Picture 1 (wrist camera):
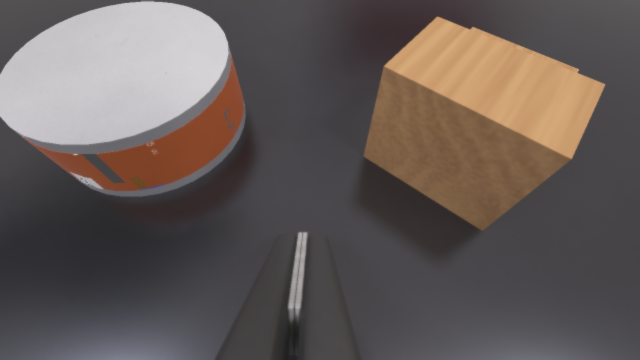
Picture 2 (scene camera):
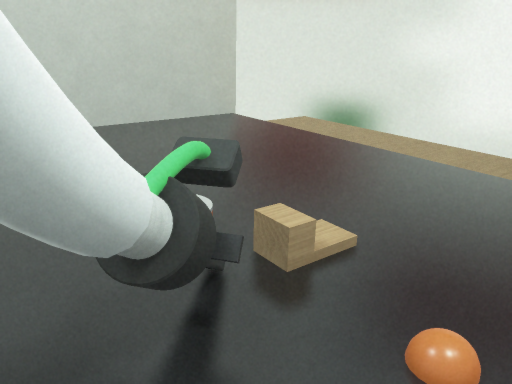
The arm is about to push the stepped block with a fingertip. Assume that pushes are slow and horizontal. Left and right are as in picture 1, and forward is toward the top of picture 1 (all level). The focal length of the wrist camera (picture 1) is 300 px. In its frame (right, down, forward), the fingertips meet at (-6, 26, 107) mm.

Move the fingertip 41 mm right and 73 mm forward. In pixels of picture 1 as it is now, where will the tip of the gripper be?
(392, 105)

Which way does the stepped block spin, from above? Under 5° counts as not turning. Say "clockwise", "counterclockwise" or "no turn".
clockwise
